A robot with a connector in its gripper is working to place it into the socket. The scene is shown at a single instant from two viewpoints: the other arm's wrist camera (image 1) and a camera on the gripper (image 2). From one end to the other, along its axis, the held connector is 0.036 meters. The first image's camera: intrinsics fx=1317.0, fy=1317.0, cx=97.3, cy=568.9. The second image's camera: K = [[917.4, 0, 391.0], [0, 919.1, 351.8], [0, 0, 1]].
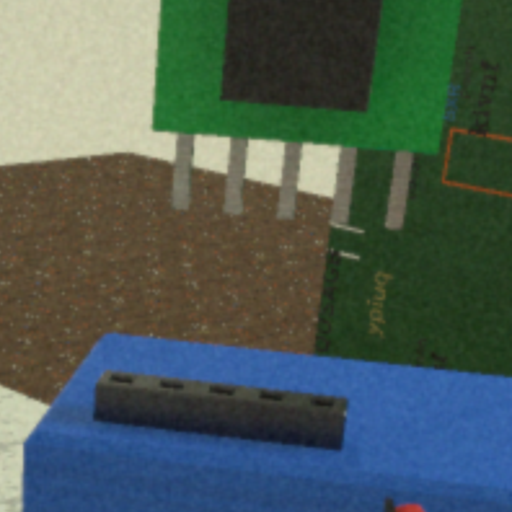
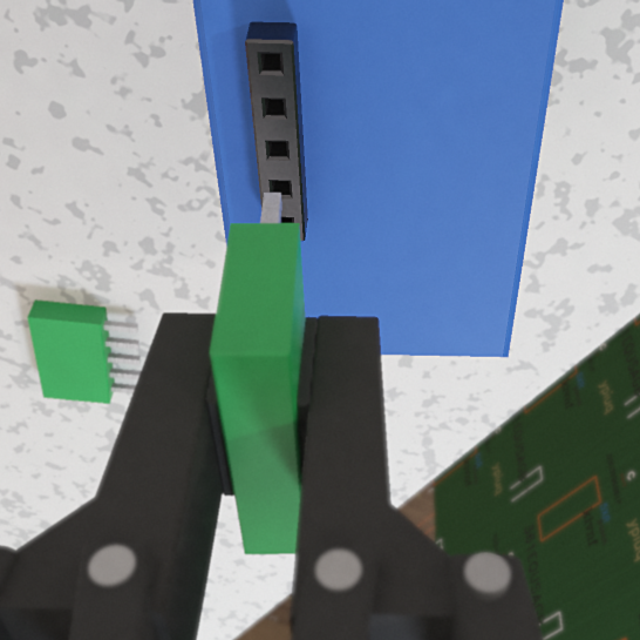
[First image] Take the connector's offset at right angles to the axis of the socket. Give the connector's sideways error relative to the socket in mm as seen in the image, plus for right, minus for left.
+6.9 mm

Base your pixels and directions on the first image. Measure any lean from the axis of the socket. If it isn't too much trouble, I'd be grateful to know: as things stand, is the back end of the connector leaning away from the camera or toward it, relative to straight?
Away

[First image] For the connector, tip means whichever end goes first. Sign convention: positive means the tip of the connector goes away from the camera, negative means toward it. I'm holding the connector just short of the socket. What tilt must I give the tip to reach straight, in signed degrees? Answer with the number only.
2

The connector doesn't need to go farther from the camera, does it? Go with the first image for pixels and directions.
No, it doesn't.
